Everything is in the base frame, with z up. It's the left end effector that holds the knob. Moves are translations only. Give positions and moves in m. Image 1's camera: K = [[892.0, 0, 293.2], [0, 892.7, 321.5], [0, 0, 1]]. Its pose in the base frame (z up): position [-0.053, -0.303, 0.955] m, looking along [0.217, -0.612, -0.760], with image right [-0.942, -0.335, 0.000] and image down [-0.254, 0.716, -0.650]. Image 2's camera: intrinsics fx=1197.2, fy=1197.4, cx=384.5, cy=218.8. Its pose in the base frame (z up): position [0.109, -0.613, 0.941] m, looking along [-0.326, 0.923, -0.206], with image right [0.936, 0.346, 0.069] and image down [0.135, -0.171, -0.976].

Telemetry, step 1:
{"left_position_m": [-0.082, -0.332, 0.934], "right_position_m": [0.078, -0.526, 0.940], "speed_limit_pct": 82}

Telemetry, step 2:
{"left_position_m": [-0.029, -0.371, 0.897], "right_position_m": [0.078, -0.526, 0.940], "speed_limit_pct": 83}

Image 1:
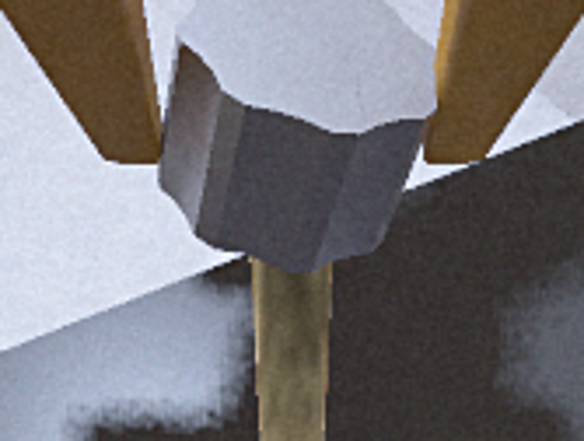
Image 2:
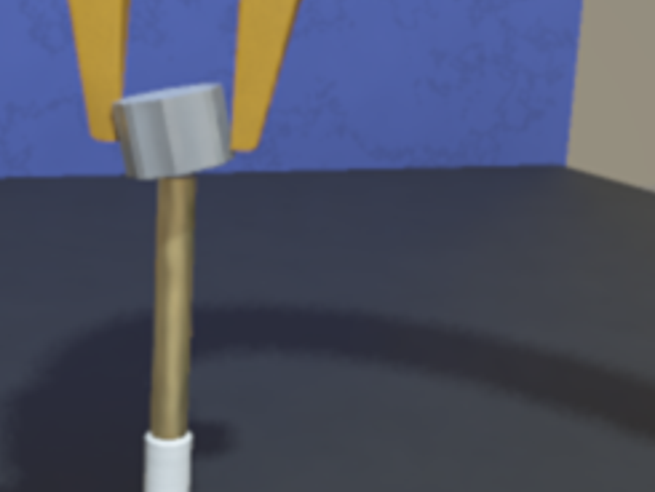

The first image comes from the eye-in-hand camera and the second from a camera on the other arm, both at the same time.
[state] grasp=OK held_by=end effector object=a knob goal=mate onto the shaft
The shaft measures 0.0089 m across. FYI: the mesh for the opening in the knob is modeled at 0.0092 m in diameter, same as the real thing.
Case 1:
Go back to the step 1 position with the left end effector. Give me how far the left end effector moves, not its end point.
[-0.053, 0.039, 0.037]
